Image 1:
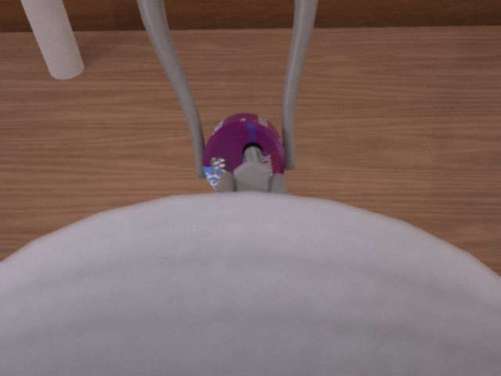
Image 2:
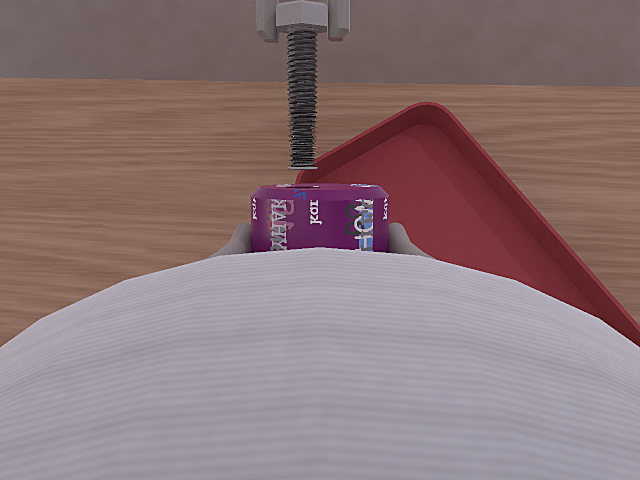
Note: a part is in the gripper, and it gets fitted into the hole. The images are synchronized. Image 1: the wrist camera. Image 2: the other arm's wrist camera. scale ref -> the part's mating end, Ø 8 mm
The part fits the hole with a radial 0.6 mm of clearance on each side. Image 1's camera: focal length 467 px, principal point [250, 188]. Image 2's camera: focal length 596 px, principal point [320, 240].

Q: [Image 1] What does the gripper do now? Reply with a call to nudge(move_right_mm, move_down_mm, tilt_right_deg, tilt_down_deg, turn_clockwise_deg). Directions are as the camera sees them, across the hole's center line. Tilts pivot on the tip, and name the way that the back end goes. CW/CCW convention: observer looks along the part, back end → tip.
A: nudge(-0.1, -0.3, 0, 0, 0)
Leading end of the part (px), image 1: [253, 155]
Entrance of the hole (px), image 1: [252, 152]
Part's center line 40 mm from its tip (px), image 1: [252, 181]
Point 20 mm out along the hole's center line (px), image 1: [252, 163]
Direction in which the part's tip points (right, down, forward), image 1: [0.01, -0.30, 0.96]
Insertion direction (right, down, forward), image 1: [0.01, -0.29, 0.96]
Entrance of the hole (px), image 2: [303, 187]
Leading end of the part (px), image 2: [302, 169]
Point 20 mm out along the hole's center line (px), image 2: [302, 108]
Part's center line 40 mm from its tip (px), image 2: [302, 8]
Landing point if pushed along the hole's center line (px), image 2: [302, 187]
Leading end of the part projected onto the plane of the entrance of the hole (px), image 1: [253, 153]
